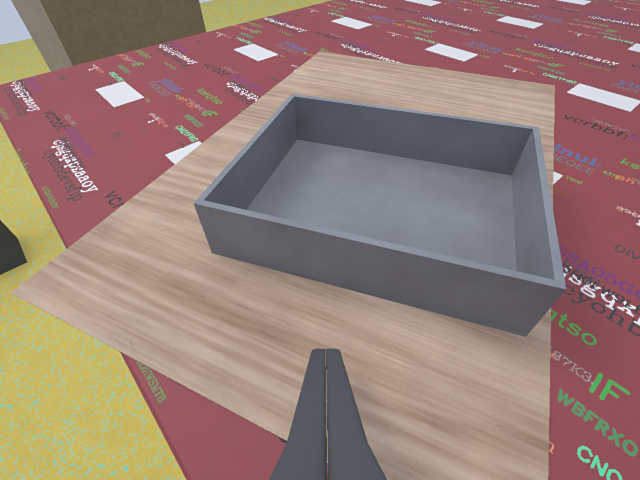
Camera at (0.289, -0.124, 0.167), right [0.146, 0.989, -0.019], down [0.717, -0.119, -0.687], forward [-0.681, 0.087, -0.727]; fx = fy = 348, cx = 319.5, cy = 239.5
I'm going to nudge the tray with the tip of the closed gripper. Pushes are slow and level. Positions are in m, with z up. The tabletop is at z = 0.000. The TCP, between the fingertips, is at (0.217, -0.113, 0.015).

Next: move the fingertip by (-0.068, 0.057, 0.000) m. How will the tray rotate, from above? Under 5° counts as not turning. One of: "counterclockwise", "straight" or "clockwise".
counterclockwise

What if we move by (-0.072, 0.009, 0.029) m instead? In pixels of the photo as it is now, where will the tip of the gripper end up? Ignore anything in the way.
(321, 202)

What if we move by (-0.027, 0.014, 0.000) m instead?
(345, 298)

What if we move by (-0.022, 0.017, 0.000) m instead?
(352, 306)
